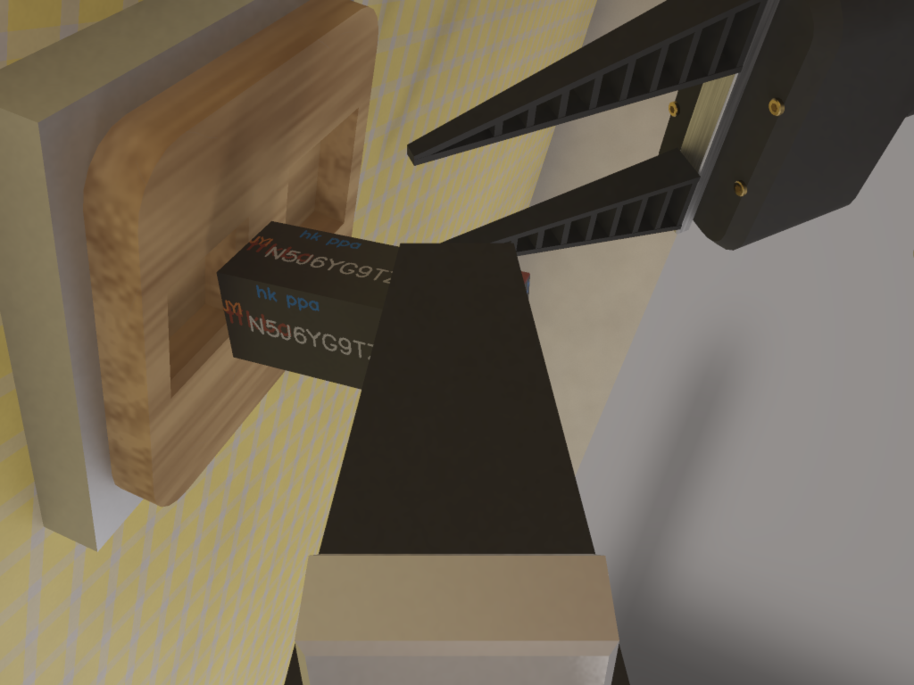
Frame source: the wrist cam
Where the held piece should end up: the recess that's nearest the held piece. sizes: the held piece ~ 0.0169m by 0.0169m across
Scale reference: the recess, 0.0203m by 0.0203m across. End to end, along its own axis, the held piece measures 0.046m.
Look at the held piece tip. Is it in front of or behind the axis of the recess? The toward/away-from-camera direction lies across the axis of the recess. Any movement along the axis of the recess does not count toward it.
behind

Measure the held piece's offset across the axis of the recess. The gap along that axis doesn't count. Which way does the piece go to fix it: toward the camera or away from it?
Toward the camera, 2 mm.

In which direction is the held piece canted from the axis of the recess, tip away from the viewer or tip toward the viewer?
away

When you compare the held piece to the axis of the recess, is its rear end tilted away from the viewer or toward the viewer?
toward

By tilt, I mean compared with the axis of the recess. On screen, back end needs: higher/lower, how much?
Lower, 8°

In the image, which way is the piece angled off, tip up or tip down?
Tip down

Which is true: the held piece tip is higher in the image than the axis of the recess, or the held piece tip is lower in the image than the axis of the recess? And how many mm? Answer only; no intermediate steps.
higher, 5 mm

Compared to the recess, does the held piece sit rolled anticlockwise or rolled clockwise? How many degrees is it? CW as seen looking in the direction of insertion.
0°
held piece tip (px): x=251, y=288
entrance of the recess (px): x=210, y=306
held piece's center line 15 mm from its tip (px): x=331, y=306
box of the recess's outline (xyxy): [173, 227, 244, 386]
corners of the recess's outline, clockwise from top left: x=173, y=292, x=244, y=227, x=241, y=318, x=176, y=386
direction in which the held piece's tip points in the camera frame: [-0.94, -0.21, 0.28]
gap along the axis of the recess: 5 mm
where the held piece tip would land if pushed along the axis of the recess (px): x=227, y=278
